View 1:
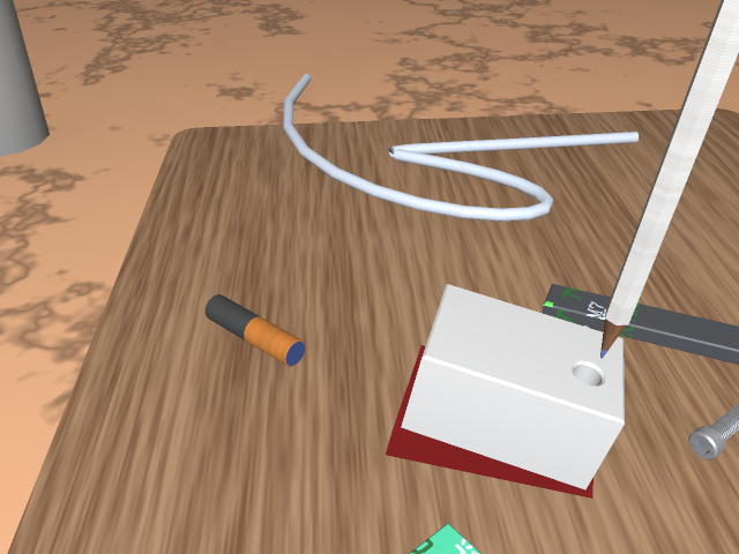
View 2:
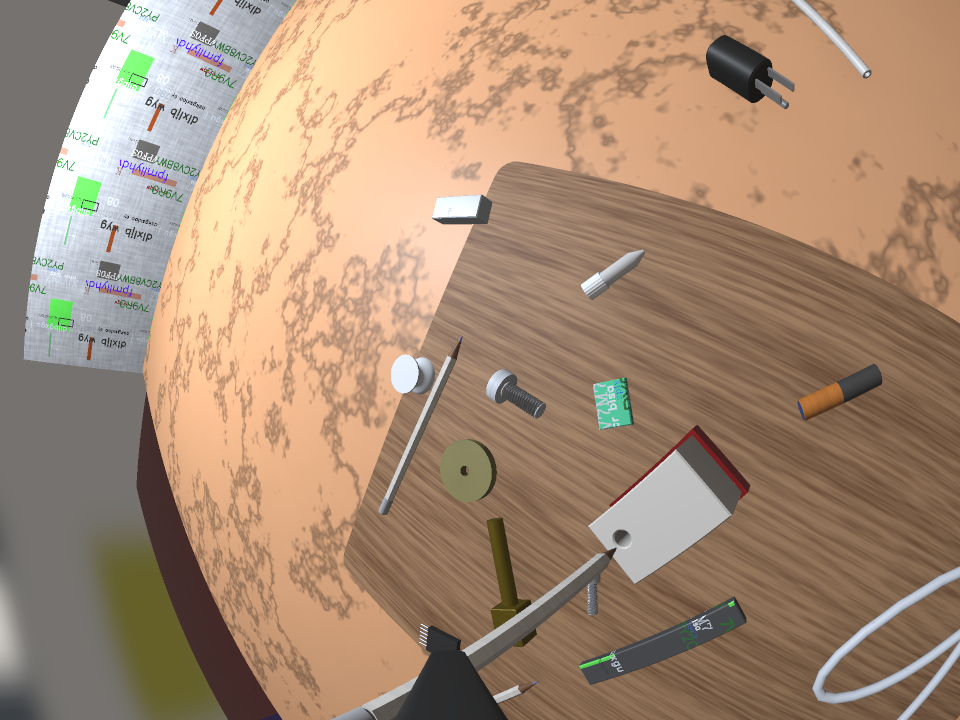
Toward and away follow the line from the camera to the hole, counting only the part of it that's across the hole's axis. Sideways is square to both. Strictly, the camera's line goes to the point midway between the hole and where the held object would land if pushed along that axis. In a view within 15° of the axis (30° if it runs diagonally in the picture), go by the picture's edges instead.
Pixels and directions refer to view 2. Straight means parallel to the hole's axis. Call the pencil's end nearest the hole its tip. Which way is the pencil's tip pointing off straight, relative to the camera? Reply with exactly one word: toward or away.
away
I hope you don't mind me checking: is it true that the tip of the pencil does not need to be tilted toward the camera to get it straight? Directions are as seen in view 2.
No
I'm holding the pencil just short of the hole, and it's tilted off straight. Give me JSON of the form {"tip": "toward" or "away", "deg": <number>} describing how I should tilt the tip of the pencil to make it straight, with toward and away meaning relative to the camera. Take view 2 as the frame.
{"tip": "toward", "deg": 5}
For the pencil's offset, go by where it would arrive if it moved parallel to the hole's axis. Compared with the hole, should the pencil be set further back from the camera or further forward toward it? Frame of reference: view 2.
Further forward
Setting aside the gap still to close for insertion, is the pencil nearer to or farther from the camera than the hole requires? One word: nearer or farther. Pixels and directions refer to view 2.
farther
